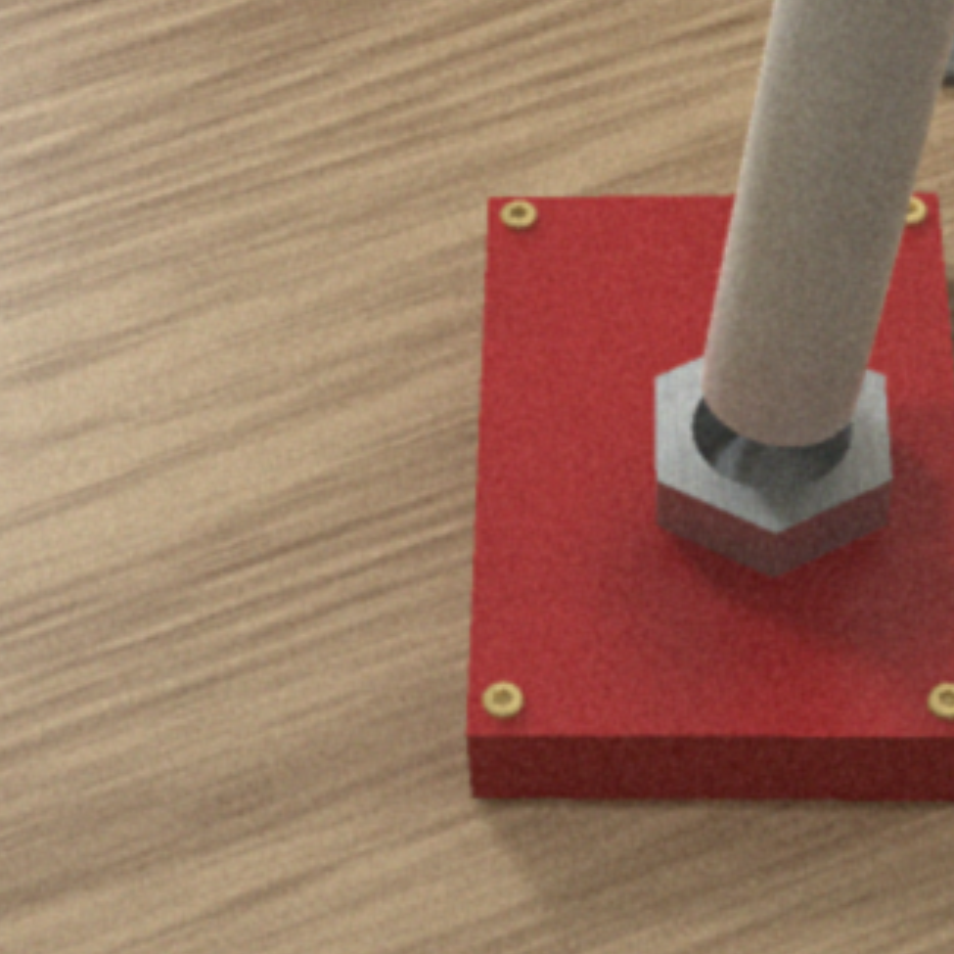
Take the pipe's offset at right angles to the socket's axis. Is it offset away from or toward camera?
Away
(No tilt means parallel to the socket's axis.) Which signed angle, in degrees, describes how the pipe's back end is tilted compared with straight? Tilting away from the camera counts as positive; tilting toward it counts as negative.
+3°
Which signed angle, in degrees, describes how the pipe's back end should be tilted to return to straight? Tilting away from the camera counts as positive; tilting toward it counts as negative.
-3°
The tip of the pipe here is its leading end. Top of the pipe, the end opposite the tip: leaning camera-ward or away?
Away
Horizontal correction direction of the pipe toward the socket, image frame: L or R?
L
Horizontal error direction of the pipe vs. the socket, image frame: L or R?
R
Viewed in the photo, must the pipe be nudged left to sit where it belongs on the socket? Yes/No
Yes
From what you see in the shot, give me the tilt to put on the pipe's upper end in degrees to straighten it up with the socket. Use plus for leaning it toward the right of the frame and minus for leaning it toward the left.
-7°
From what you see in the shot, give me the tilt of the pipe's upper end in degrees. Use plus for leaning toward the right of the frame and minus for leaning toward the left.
7°
